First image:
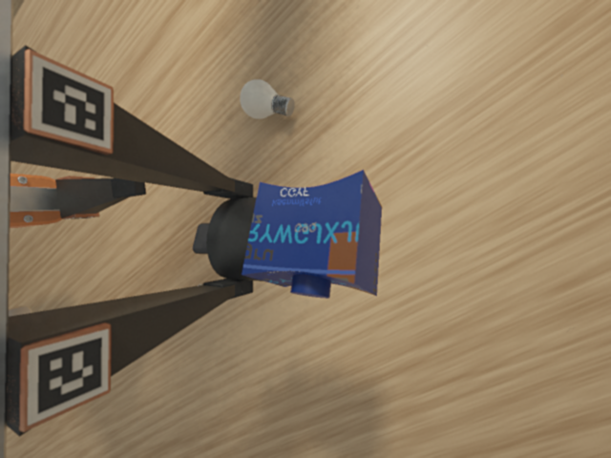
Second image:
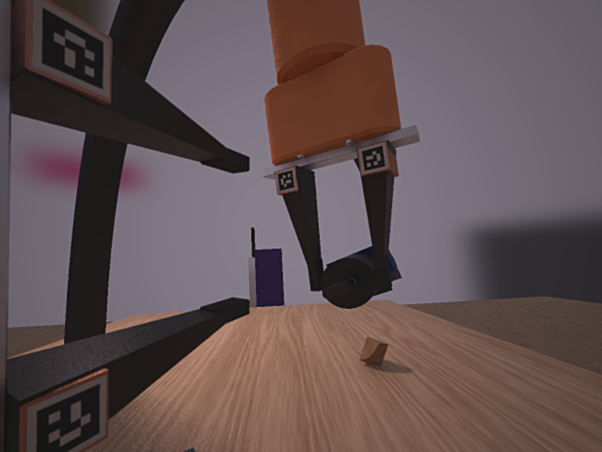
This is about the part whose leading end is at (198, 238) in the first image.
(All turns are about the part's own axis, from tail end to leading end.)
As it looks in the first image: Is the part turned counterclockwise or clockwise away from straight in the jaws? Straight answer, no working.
clockwise

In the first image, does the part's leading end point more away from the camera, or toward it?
away

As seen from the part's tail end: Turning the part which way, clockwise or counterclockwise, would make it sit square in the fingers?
counterclockwise

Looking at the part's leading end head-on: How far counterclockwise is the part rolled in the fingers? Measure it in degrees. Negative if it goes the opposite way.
17
